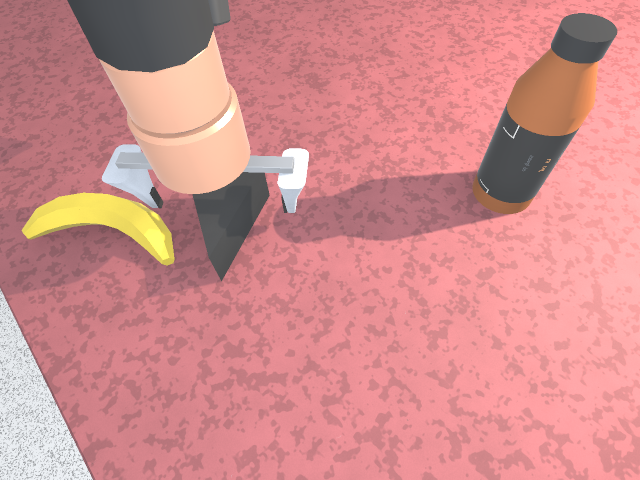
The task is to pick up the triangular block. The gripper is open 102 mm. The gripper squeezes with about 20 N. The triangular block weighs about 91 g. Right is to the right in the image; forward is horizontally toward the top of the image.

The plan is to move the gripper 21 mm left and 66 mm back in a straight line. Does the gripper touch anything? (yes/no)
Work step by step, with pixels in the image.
Path of the gripper's tip: (223, 207) to (183, 279)
Height above the table: 20 mm to 20 mm
After 4 mm, a finger hits the banana at (148, 211).
Answer: yes
